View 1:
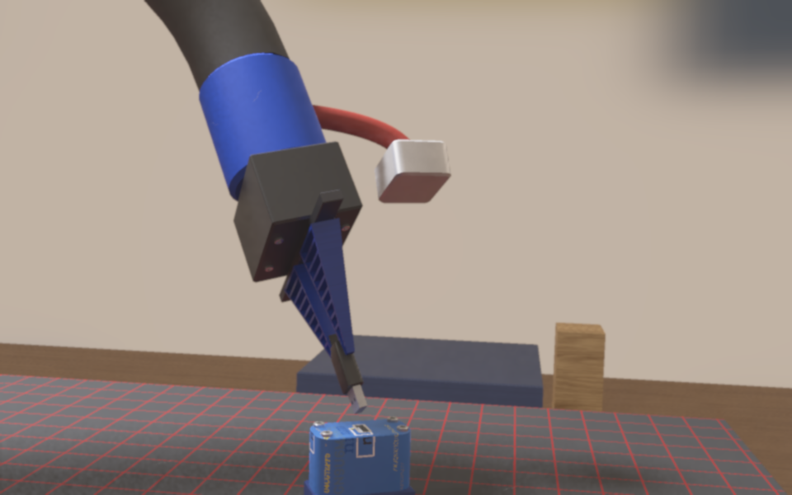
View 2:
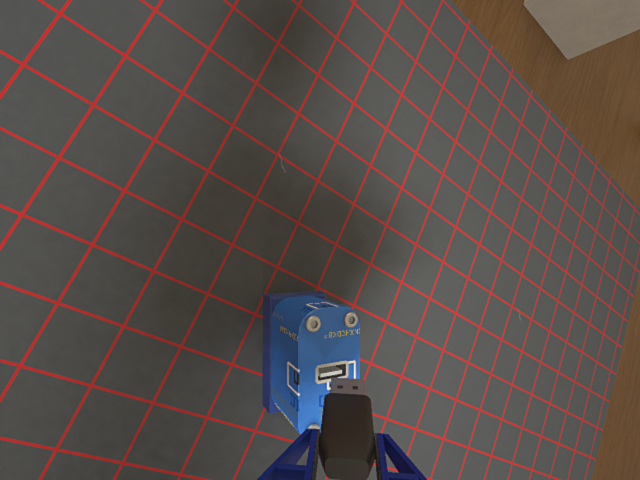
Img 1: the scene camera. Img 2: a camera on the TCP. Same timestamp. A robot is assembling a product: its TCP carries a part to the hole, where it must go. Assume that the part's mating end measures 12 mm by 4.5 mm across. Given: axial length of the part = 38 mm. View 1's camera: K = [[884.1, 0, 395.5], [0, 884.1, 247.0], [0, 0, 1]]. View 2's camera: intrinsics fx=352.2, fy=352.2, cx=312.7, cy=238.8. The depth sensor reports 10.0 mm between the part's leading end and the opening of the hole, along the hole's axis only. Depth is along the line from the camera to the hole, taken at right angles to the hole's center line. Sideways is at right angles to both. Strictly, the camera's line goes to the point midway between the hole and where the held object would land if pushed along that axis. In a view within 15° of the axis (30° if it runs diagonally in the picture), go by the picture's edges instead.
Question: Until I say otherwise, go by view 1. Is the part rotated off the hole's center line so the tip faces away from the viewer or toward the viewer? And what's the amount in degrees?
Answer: toward, 28°
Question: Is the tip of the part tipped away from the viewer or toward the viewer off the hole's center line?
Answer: toward
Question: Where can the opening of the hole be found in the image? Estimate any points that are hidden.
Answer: (361, 428)
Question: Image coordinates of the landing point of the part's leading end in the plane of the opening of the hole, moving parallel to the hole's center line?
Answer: (360, 429)
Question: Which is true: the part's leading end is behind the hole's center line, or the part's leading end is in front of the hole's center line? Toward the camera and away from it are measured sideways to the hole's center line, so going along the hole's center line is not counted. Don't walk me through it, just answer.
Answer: in front
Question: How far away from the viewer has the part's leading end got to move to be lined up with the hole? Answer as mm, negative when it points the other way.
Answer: 1
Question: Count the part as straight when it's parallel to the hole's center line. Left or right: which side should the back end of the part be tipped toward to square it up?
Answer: Right
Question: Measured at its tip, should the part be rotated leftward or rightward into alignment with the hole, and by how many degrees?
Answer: Leftward, 21°
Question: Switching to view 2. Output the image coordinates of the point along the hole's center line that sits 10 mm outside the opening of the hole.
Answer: (345, 381)
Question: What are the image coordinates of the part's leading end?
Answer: (347, 383)
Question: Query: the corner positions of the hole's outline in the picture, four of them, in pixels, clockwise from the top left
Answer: (318, 368), (345, 363), (345, 375), (318, 380)
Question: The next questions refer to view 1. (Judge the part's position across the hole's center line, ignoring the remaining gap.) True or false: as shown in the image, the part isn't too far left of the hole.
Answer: False
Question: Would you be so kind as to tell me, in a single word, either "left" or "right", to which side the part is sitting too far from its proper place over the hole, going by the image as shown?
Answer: left
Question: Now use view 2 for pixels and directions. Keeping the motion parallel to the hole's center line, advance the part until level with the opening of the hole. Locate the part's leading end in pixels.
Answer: (334, 374)
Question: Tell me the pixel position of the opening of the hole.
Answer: (332, 372)
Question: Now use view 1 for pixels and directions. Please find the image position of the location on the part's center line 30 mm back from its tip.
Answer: (342, 357)
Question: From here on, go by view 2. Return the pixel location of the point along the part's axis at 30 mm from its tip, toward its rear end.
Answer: (346, 446)
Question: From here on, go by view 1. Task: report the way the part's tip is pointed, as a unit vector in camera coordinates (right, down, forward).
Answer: [0.34, 0.87, -0.35]
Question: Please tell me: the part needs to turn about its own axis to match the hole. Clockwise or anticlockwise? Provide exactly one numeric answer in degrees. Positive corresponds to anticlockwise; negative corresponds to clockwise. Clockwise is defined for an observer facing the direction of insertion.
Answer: -3
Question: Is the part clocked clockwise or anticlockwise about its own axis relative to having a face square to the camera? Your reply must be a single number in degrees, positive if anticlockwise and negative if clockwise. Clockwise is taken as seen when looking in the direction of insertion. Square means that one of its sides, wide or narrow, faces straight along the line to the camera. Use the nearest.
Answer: 19
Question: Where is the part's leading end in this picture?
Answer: (361, 410)
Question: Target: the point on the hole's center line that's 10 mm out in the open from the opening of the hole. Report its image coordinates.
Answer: (362, 409)
